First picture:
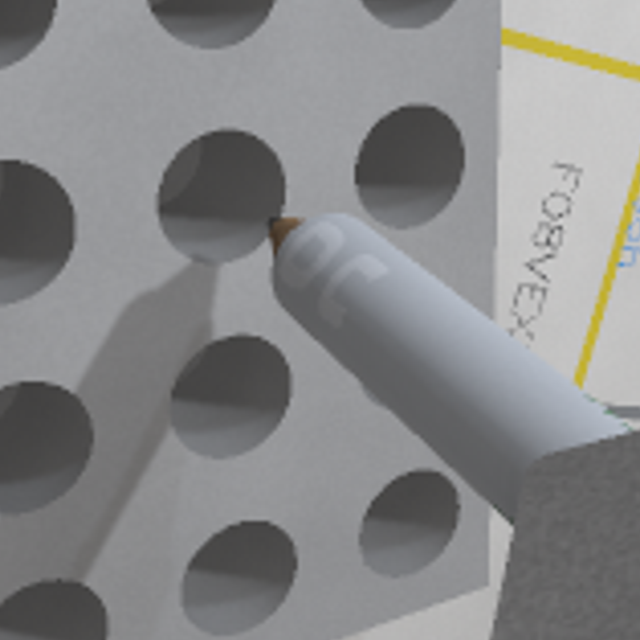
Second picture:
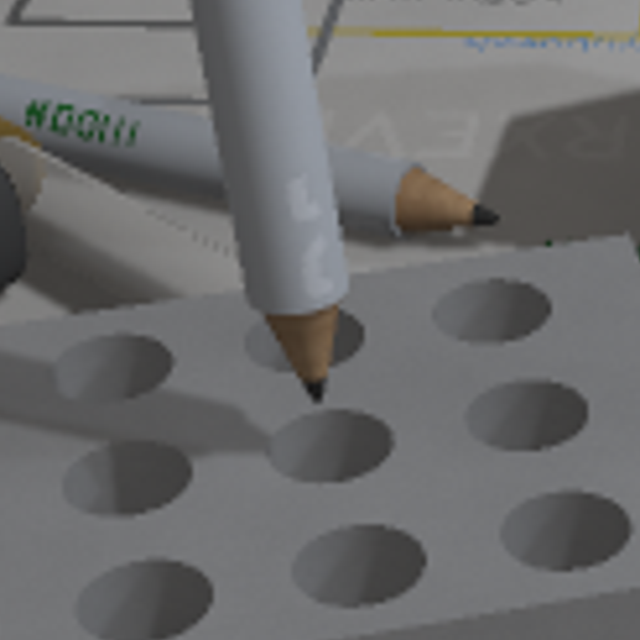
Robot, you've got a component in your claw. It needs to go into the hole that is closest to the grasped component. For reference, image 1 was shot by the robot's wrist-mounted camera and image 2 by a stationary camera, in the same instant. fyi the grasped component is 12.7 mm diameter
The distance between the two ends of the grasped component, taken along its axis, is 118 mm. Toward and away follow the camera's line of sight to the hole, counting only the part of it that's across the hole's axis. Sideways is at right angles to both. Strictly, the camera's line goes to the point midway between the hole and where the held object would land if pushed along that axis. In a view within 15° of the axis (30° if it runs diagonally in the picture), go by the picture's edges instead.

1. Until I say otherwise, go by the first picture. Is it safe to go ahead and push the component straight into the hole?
No. Swing the component's tail end 4.7 deg toward the top of the picture and 3.4 deg further from the camera, pivoting on its leading end. Shift the component 2 mm nearer to the camera. Then guide it straight in.
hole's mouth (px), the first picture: (223, 197)
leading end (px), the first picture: (272, 222)
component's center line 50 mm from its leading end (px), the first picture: (479, 398)
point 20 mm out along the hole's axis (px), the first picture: (305, 246)
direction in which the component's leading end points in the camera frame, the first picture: [-0.55, -0.37, 0.75]
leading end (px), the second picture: (317, 400)
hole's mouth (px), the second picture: (330, 446)
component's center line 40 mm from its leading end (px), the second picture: (264, 107)
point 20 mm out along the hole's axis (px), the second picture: (312, 315)
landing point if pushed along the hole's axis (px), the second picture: (325, 455)
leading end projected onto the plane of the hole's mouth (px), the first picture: (238, 202)

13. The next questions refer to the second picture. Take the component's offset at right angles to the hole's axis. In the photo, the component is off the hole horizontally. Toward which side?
The left side

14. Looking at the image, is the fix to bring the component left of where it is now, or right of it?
The fix is to bring it right.
